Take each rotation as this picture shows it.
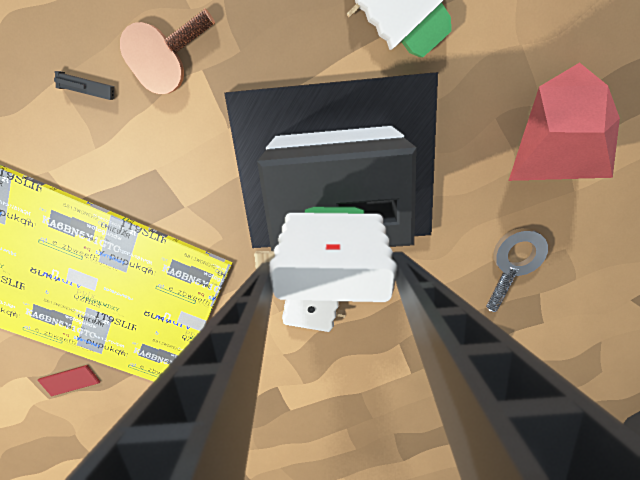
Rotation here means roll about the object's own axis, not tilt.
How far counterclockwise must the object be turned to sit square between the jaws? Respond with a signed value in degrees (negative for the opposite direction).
+5
